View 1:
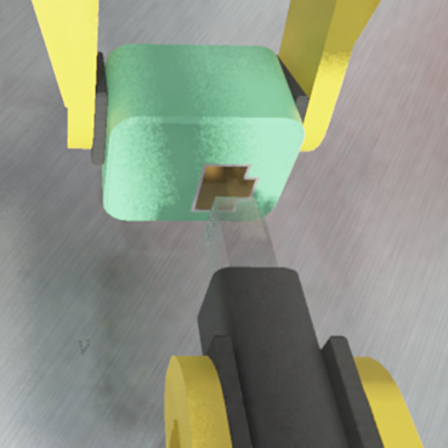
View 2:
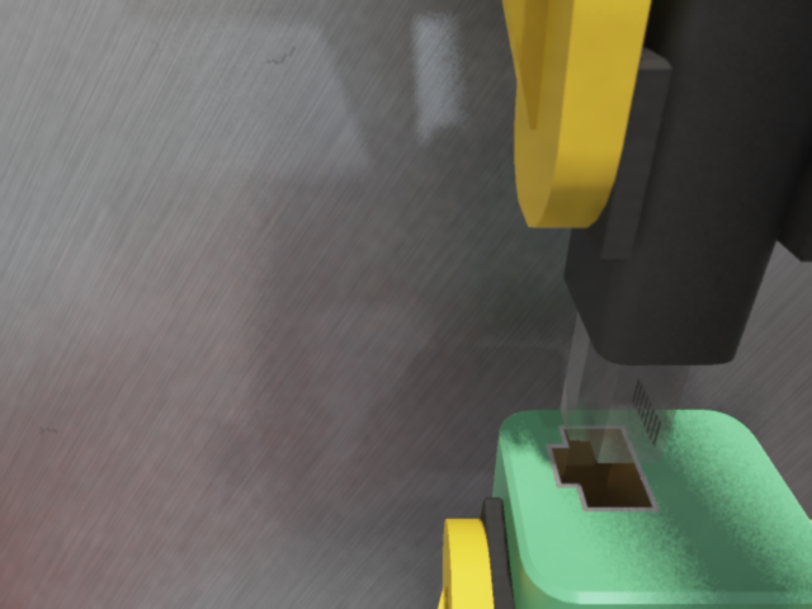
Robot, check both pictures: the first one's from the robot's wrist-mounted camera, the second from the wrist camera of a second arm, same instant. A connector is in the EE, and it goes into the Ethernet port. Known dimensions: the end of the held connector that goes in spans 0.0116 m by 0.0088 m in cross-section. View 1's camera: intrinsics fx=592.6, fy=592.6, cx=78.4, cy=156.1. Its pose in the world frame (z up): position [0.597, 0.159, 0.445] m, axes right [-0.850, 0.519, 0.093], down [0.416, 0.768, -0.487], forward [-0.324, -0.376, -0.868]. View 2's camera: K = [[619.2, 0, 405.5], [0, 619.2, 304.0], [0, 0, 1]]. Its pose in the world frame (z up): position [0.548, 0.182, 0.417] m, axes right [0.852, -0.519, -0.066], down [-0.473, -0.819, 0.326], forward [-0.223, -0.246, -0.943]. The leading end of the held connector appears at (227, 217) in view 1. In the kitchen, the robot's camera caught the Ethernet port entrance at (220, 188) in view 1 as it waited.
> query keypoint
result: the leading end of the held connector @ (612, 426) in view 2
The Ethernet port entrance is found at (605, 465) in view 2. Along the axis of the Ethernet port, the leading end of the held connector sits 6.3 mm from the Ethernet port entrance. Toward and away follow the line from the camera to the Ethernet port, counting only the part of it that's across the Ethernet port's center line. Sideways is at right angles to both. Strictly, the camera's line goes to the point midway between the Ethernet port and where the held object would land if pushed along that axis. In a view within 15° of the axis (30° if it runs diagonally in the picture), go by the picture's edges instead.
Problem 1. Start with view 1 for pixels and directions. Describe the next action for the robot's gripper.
It's lined up and straight, so push it straight in.
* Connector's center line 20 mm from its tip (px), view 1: (250, 324)
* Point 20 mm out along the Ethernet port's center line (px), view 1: (241, 287)
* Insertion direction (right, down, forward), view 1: [-0.01, -0.73, 0.68]
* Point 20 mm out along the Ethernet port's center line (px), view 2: (639, 326)
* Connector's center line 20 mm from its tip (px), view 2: (650, 272)
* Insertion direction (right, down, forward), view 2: [0.00, 0.84, 0.54]
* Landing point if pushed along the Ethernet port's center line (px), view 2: (603, 465)
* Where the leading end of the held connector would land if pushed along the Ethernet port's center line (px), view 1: (221, 188)
